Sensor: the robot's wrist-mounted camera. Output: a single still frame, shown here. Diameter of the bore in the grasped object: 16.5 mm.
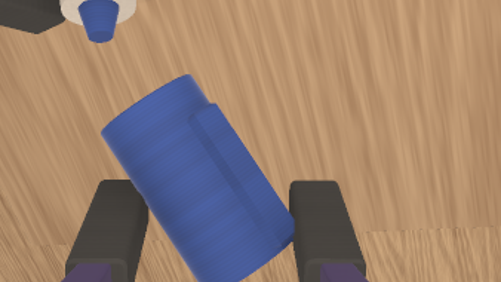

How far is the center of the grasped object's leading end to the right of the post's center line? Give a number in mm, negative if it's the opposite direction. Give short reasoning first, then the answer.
Leading end at (145, 103), post at (100, 36)
Gap along the axis ≈ 14.7 mm
Pushed straight on, it lands at (139, 32)
Its miss has a component of 38.9 px to the right
Scale that way ≈ 5.36 px/mm
Offset = 38.9 / 5.36 = 7.3 mm
=> 7.3
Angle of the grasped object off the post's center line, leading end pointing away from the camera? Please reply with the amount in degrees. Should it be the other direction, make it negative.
-16
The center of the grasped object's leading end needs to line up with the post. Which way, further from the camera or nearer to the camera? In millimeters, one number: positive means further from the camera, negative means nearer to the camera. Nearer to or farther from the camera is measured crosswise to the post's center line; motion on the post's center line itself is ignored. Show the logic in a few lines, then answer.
Leading end at (145, 103), post at (100, 36)
Gap along the axis ≈ 14.7 mm
Pushed straight on, it lands at (139, 32)
Its miss has a component of 2.3 px nearer to the camera
Scale that way ≈ 2.54 px/mm
Offset = 2.3 / 2.54 = 0.9 mm
=> 0.9
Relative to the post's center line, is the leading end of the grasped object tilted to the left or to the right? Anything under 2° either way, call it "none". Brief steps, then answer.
Leading end at (145, 103)
30 mm back along its center line: (237, 241)
If it were straight, that would be at (160, 268)
The difference has a component of 83.1 px to the right
At about 5.78 px/mm, that's 83.1 / 5.78 = 14.4 mm
Its tail end leans asin(14.4 / 30) = 29° that way, so its leading end points to the left
=> left
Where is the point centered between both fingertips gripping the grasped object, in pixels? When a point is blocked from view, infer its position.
(219, 201)
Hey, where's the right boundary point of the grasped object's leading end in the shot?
(190, 74)
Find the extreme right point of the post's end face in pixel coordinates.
(113, 36)
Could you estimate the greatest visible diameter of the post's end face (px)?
25
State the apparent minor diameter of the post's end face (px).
12
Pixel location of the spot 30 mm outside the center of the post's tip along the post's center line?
(110, 189)
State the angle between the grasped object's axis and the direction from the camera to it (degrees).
84
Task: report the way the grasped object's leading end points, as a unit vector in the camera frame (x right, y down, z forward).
[-0.56, -0.83, 0.05]
